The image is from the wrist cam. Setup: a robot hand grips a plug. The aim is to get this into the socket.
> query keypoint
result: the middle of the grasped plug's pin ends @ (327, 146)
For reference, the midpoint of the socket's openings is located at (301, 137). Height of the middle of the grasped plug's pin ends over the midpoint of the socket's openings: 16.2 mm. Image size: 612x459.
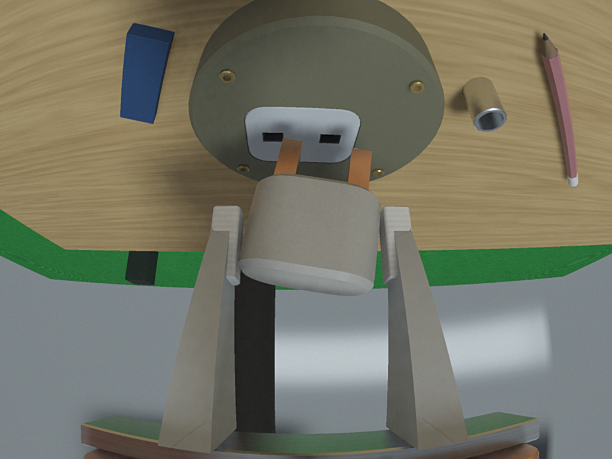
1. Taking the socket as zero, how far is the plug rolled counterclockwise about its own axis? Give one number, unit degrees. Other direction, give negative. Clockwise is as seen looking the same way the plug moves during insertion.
+3

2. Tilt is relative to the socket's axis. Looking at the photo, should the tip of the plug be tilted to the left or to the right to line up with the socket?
To the left.

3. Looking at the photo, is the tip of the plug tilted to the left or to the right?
To the right.

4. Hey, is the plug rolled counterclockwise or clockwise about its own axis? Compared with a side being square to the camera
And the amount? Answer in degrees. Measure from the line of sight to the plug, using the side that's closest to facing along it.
Counterclockwise, 2°

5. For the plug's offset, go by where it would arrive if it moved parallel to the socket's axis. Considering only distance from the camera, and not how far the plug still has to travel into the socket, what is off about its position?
It is too close to the camera

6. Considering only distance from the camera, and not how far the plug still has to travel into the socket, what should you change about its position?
Move it farther from the camera

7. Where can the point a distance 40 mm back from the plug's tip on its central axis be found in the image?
(306, 267)

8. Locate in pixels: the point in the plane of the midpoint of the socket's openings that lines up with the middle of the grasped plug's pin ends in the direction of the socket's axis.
(325, 109)

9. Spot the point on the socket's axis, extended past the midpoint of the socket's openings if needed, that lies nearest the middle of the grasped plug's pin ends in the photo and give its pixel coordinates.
(301, 173)

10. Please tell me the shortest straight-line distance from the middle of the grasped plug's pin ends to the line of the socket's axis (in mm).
18 mm
